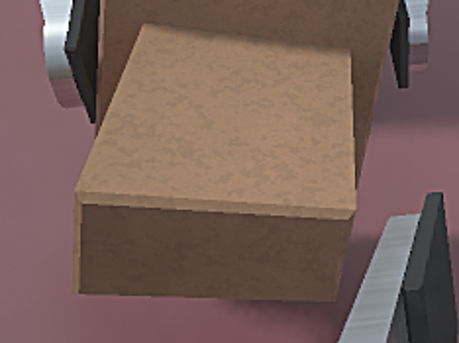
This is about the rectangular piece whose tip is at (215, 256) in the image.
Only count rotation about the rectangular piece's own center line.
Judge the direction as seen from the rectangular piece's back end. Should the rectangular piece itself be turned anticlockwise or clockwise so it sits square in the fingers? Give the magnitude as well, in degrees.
Clockwise, 13°

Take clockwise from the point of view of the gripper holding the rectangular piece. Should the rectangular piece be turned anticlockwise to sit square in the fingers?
No

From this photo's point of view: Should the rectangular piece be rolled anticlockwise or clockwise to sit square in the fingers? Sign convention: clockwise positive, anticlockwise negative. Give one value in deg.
-13

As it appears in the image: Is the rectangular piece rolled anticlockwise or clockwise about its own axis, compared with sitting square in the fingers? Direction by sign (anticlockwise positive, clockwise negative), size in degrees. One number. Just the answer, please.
-13
